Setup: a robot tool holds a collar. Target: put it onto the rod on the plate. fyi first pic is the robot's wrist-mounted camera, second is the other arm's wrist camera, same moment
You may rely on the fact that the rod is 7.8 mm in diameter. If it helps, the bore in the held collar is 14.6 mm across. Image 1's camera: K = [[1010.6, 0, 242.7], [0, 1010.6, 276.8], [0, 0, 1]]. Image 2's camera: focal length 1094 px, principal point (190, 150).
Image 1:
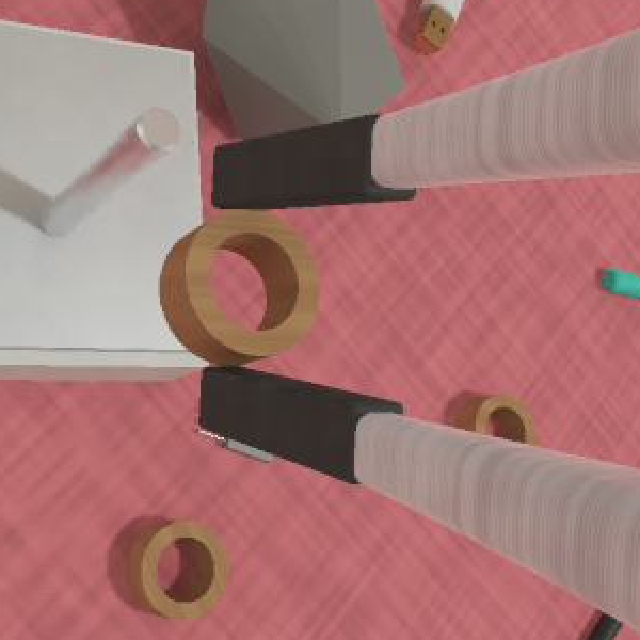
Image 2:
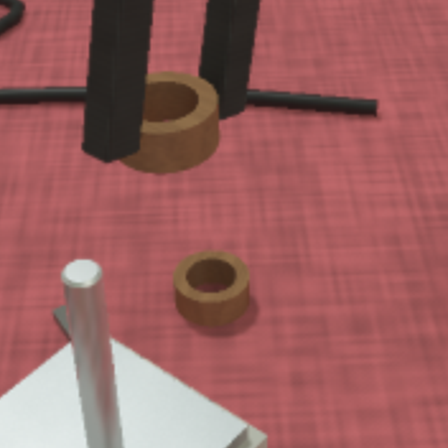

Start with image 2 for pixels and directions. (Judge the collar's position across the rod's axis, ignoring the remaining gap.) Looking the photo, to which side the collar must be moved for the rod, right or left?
Left
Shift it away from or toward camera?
Toward
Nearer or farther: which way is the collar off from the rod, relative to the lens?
Farther
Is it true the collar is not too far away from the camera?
No
